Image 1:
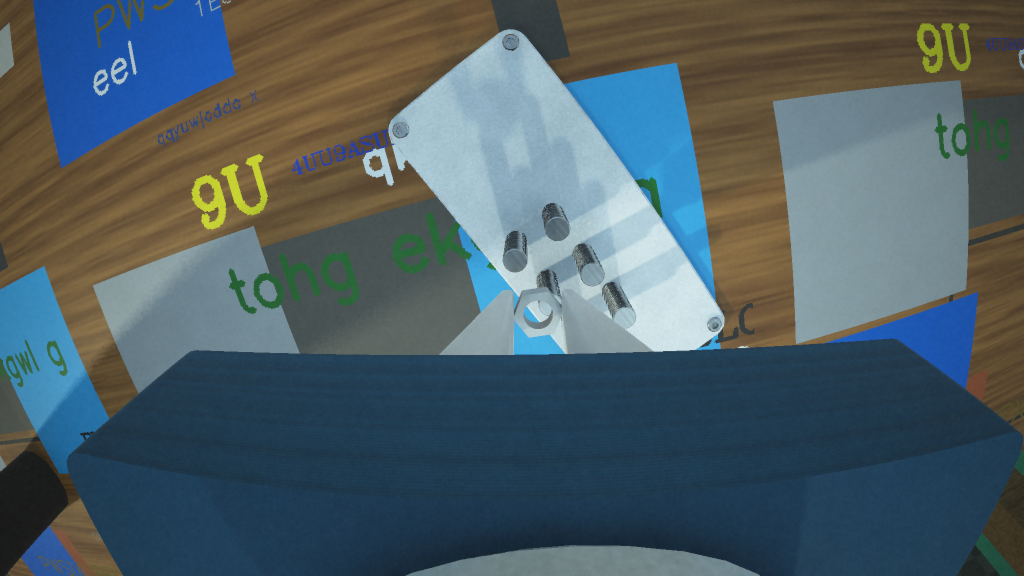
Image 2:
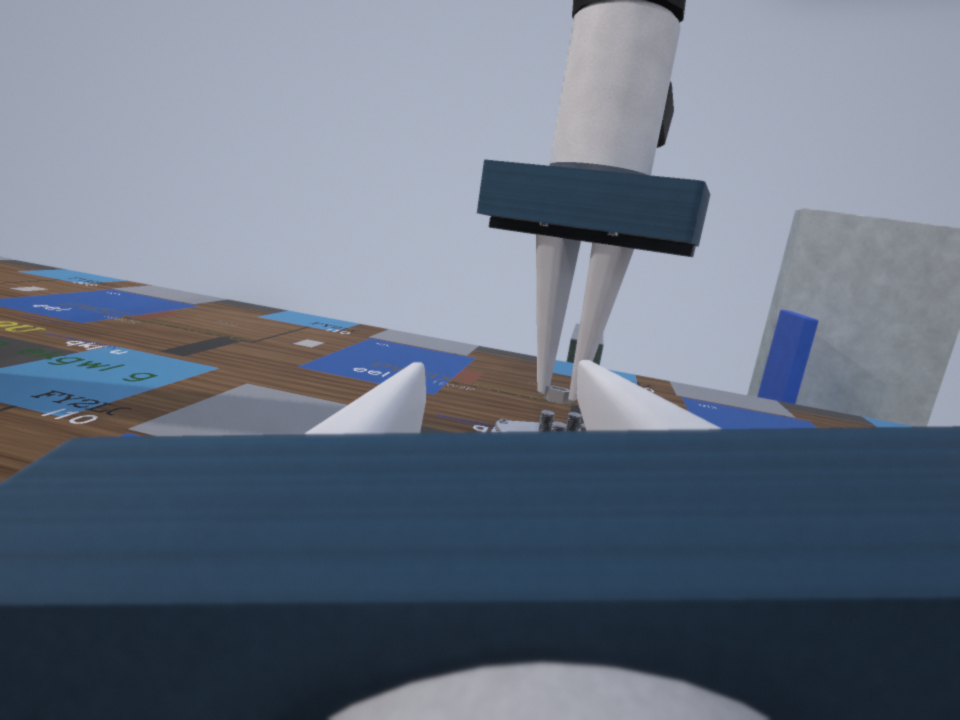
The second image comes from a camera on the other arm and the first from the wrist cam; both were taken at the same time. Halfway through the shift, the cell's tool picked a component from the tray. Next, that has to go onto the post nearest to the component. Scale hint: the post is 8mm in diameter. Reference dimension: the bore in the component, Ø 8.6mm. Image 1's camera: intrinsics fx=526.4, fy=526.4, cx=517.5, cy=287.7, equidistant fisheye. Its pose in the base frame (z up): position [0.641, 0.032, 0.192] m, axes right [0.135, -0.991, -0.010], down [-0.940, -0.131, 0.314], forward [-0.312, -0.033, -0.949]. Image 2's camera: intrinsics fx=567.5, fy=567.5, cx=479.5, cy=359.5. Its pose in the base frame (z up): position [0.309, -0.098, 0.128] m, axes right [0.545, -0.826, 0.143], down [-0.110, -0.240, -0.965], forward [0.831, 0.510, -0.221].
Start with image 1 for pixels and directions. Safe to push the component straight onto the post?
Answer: Not yet. Tilt the component's tail end 5° farther from the camera, pivoting on its leading end. Shift the component 4 mm right and 4 mm farther from the camera. Then slide it straight on.
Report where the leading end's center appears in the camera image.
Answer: [537, 308]
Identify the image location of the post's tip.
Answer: [550, 305]
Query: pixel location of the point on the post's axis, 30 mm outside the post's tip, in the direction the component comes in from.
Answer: [555, 343]
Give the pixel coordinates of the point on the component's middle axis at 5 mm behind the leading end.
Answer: [538, 313]
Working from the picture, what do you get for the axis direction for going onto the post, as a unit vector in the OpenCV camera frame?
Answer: [0.01, -0.31, 0.95]
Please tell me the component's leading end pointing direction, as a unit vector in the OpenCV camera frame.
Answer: [-0.01, -0.23, 0.97]
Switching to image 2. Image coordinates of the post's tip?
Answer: [559, 423]
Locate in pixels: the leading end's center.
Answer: [556, 400]
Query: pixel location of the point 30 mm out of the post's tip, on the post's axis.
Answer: [569, 370]
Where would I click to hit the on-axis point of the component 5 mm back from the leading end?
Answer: [558, 391]
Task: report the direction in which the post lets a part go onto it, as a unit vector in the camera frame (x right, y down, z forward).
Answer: [-0.14, 0.96, 0.22]
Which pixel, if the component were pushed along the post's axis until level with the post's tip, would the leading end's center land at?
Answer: [553, 420]
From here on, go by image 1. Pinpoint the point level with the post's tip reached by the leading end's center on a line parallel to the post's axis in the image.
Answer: [536, 296]
